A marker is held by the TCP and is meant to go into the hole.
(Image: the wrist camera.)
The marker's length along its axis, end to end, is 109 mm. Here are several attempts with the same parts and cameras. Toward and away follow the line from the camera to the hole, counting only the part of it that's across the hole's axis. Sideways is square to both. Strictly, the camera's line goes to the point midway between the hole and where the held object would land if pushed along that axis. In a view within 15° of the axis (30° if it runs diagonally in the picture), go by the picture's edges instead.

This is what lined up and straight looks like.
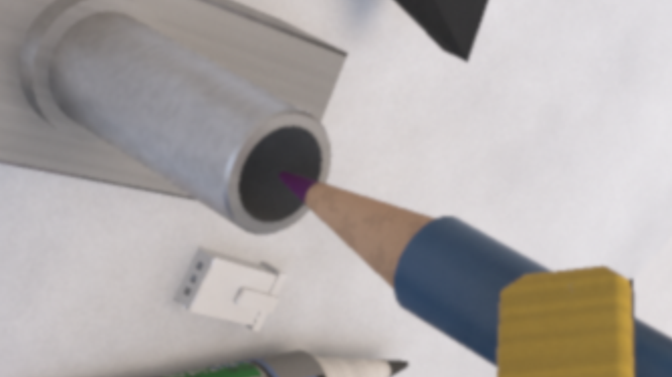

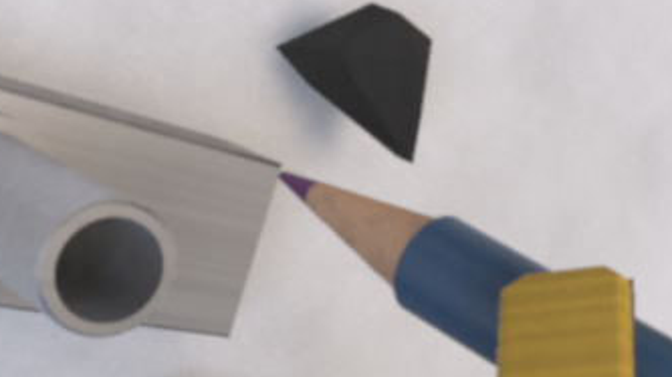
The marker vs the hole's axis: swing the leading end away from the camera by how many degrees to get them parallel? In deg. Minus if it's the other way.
+12

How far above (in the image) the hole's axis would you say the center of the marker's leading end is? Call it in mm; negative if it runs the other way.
+18.1

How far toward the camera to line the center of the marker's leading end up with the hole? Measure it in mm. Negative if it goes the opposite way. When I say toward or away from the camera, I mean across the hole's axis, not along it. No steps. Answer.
+11.3

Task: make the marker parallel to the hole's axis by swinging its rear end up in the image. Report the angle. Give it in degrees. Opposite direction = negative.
+4
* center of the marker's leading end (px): (282, 175)
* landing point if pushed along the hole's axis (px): (271, 170)
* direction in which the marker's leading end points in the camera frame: [-0.77, -0.45, 0.46]

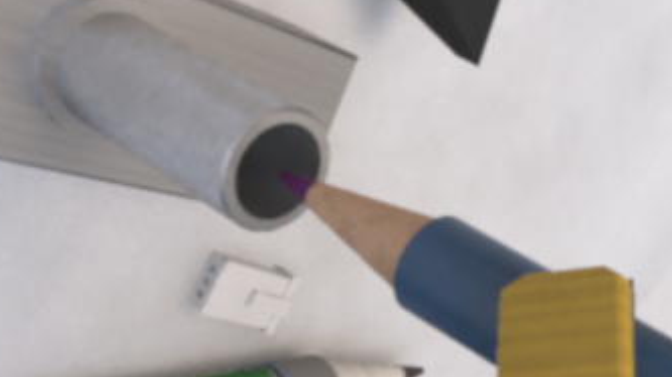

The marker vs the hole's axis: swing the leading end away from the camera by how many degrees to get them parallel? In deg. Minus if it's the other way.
+2

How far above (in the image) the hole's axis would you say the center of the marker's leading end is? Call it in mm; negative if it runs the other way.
-0.1

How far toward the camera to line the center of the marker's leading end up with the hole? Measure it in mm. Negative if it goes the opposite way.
-0.1
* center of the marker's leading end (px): (282, 175)
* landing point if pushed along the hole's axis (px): (278, 172)
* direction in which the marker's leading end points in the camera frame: [-0.77, -0.45, 0.46]

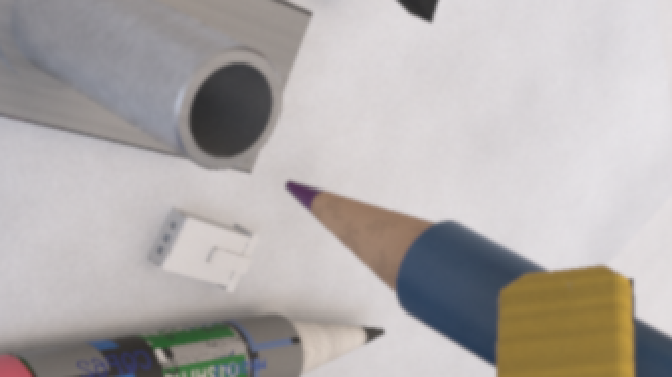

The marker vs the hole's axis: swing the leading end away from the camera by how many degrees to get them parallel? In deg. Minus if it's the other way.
-1

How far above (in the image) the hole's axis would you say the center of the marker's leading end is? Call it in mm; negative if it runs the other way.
-4.2

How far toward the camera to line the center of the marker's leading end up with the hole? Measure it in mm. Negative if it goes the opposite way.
+2.3

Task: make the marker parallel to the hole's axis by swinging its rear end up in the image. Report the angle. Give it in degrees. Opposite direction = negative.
-1
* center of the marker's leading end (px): (288, 185)
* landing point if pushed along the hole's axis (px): (227, 149)
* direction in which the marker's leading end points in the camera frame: [-0.76, -0.43, 0.49]

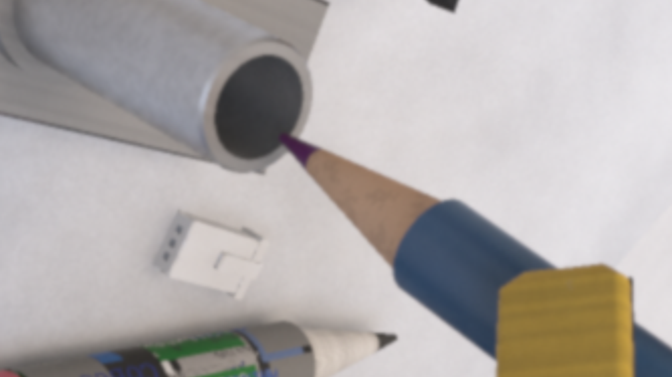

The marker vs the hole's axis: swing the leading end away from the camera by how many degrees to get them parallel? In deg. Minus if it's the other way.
+3

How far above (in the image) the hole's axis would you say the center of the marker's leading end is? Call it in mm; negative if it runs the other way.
-1.6

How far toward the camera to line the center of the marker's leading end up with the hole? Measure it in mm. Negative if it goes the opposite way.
+4.7

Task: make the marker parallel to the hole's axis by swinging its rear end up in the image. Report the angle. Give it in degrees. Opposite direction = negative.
+6
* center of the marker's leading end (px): (282, 137)
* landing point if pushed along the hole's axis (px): (281, 136)
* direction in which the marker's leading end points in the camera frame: [-0.75, -0.54, 0.40]

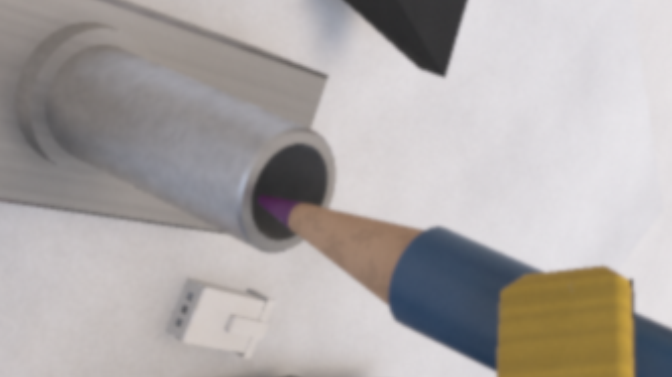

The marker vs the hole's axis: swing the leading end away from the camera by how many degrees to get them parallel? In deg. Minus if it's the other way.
0

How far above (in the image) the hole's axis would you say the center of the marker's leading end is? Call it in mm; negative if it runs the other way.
-2.1

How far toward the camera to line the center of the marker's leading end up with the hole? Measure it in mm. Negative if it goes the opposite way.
-4.0

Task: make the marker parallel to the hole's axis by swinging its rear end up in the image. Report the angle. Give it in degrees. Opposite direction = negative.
0
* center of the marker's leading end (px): (261, 199)
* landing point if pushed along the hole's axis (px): (260, 198)
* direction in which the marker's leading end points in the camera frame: [-0.82, -0.38, 0.42]

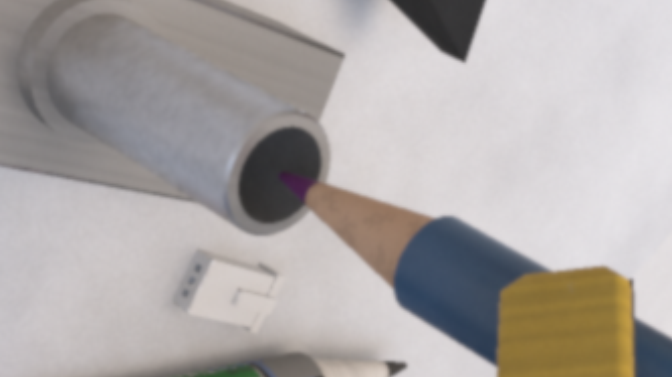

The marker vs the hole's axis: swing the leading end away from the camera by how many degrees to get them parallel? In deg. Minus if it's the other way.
0

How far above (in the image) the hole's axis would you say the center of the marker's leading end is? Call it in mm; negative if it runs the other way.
+0.1

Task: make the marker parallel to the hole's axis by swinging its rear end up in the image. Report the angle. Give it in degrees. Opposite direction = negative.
0
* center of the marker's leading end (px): (282, 175)
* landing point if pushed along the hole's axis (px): (281, 174)
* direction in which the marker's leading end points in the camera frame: [-0.77, -0.45, 0.46]

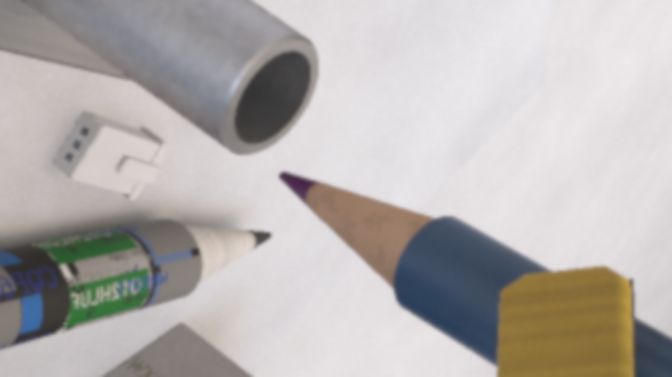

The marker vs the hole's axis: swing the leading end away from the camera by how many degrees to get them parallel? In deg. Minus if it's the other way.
-16

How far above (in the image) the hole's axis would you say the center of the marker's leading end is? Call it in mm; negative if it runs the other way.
-6.5

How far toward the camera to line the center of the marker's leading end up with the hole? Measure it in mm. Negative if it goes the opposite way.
+4.0

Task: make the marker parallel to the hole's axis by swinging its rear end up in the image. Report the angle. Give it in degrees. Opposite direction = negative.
-4
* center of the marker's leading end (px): (282, 175)
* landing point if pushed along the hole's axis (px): (255, 155)
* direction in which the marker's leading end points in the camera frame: [-0.77, -0.45, 0.46]
